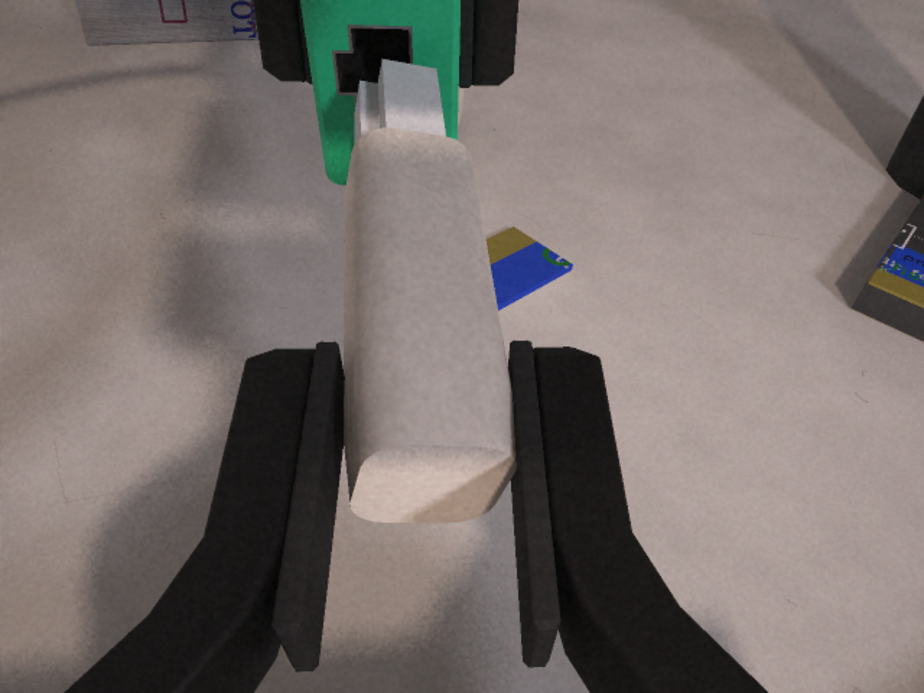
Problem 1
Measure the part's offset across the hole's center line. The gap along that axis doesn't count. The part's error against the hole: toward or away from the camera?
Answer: Away
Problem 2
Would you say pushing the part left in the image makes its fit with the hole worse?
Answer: No
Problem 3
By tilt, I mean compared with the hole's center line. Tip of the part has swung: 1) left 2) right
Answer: 1
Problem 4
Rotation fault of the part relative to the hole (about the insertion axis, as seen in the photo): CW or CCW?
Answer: CW
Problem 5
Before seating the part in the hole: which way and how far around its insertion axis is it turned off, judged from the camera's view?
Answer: clockwise 13°
